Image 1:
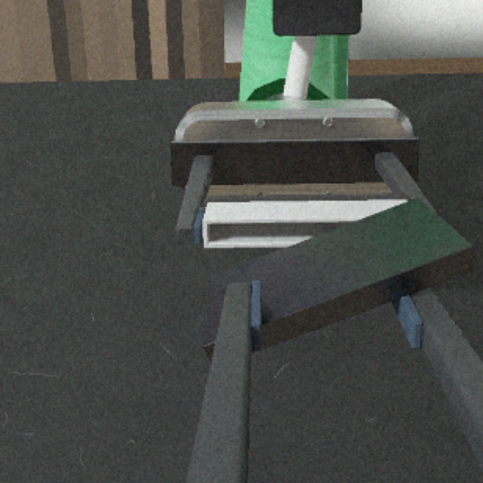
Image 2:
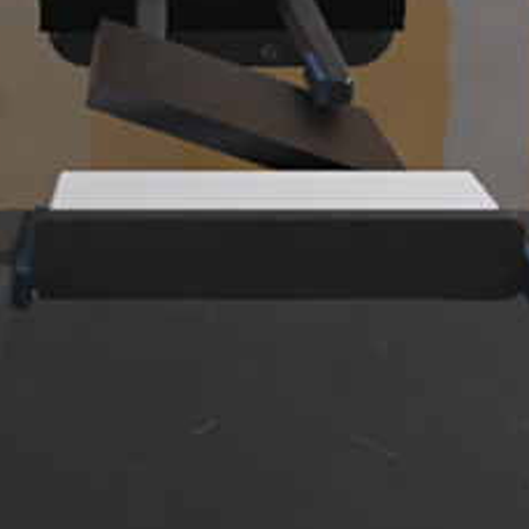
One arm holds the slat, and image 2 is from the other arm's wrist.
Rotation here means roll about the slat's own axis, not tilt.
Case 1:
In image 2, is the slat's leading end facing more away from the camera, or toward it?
Toward
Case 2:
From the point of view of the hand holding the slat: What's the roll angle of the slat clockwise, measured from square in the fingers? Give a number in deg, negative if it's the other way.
-20
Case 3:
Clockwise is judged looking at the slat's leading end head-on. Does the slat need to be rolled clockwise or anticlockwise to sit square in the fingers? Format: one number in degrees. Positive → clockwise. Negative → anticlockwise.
-20
